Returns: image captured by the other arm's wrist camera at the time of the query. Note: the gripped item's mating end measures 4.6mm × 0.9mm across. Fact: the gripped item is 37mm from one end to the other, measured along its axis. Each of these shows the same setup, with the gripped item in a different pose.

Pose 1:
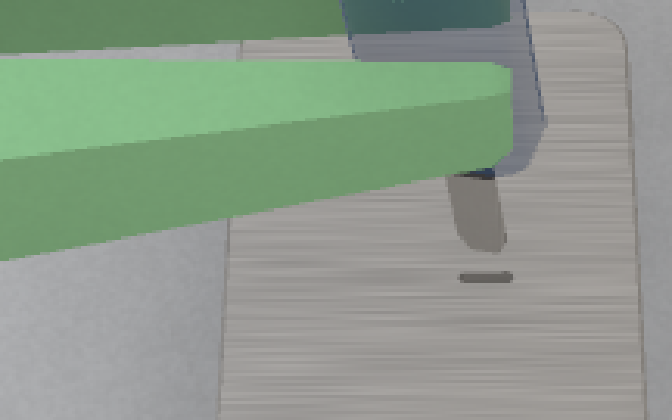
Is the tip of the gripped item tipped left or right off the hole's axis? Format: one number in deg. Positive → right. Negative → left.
7
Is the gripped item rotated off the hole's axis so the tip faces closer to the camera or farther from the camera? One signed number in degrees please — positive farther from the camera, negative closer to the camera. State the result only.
-5
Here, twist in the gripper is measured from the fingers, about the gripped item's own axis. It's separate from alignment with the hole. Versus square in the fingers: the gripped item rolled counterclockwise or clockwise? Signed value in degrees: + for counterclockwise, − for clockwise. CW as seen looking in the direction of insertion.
-19

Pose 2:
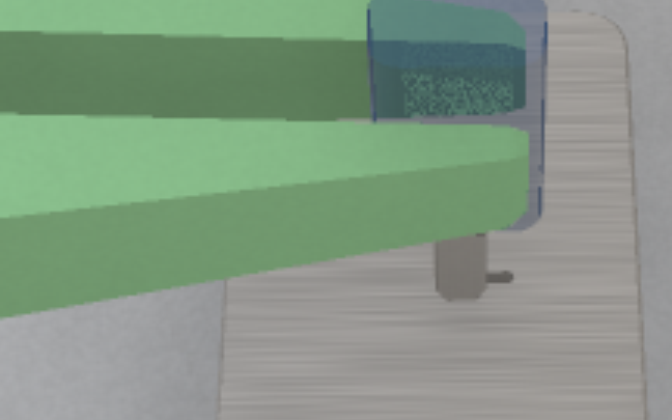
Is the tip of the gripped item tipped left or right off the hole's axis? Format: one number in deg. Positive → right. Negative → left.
0
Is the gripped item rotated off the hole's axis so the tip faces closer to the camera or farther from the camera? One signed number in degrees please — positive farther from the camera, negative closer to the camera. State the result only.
-1
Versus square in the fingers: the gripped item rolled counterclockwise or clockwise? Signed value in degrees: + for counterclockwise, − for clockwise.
0

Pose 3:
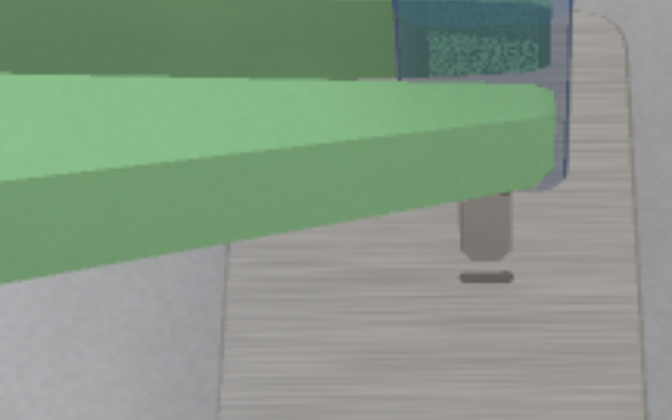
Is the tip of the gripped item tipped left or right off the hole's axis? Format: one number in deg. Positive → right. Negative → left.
0
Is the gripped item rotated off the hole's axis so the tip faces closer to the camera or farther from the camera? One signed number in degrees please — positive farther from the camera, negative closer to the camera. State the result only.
0
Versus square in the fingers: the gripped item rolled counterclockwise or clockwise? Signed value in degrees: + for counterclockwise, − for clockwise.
0

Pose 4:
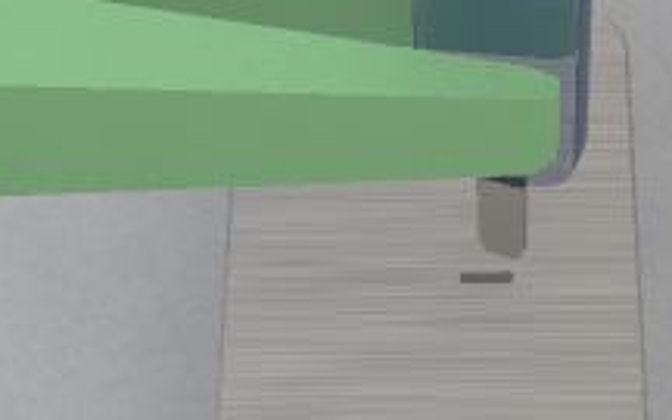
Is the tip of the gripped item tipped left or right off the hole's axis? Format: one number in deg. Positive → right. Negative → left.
0
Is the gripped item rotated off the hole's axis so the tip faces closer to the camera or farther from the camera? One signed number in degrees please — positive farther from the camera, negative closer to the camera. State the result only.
-4
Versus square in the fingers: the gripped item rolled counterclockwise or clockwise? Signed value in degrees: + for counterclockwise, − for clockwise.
-11

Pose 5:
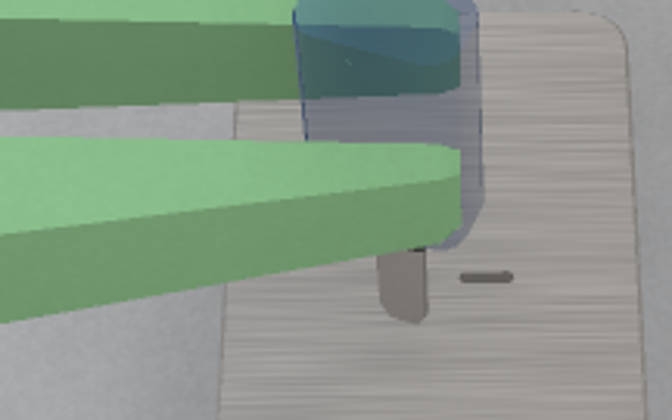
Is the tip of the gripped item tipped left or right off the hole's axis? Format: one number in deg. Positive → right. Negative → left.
0
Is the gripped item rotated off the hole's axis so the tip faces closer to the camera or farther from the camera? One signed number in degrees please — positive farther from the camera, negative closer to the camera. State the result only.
-6
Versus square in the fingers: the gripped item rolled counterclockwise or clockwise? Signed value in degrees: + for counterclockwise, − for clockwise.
-21

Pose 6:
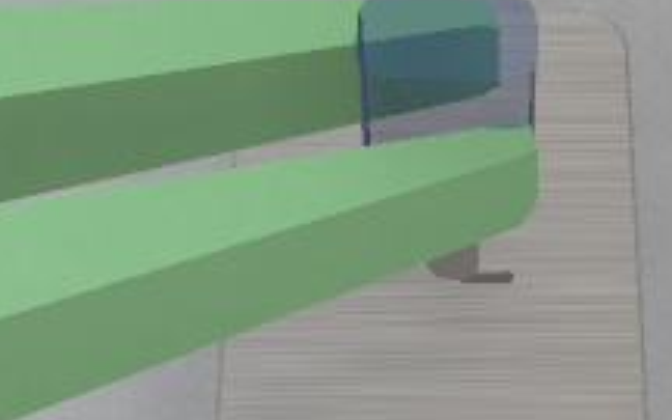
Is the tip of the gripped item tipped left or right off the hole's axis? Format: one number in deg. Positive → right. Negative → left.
0
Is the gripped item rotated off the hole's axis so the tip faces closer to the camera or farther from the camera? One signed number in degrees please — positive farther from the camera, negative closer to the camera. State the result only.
4
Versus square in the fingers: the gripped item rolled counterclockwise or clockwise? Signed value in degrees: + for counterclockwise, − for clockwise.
-16

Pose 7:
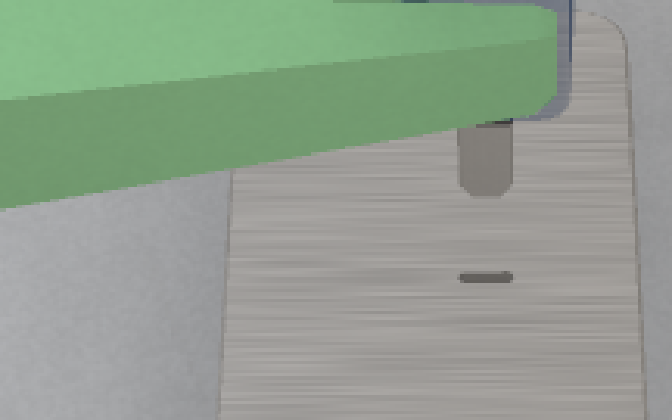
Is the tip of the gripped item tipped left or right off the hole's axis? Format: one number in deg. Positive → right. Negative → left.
0
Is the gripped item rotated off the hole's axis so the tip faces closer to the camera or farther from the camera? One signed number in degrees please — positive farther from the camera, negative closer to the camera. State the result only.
0
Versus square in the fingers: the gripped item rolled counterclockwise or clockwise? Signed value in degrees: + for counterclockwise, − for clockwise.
0

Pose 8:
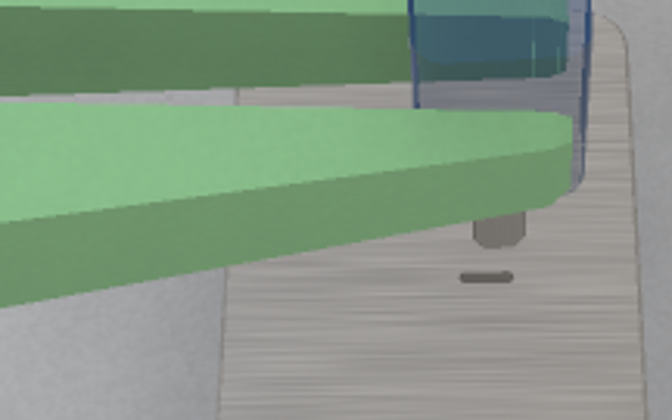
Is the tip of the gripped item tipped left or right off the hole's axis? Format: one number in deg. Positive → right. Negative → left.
0
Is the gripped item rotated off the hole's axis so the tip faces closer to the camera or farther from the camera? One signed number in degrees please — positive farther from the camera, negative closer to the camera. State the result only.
7
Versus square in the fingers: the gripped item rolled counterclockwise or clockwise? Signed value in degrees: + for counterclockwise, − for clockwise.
3
